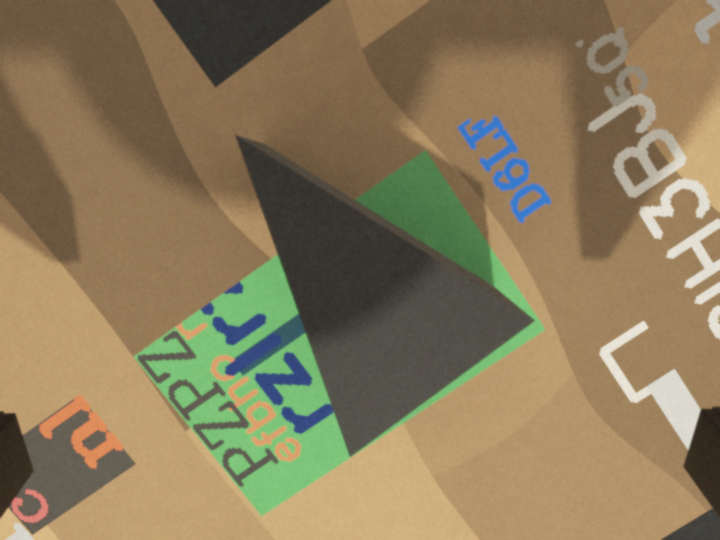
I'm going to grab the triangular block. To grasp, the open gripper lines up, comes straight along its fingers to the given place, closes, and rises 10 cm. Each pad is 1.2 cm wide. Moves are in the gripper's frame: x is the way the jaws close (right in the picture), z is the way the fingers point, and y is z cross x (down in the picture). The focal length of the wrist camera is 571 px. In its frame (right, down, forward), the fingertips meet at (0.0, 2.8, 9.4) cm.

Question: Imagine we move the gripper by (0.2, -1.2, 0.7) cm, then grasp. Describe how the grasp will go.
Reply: The fingers miss it, and close on air.

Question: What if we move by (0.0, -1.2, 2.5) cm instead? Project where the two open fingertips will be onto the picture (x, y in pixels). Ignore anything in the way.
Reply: (78, 306) and (637, 303)
